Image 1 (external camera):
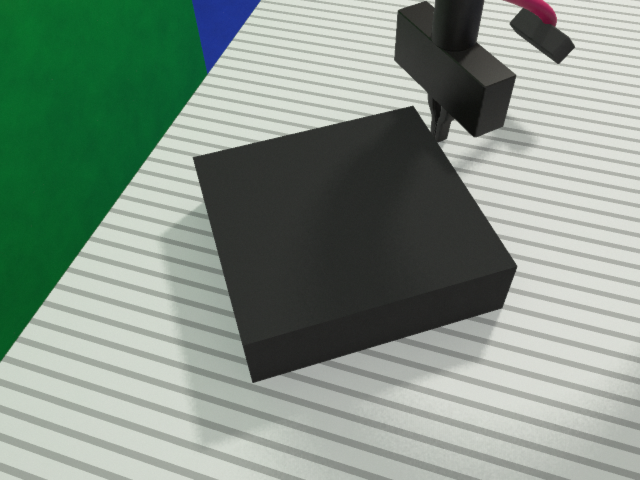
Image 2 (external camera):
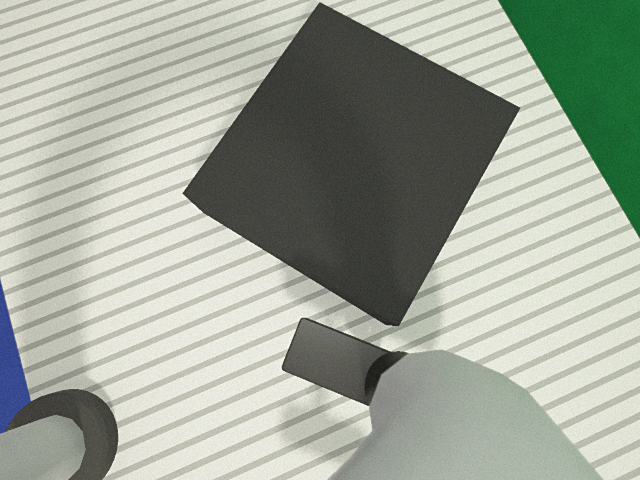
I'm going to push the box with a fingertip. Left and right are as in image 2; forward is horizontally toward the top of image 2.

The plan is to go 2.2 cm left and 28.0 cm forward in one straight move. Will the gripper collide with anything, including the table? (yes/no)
yes
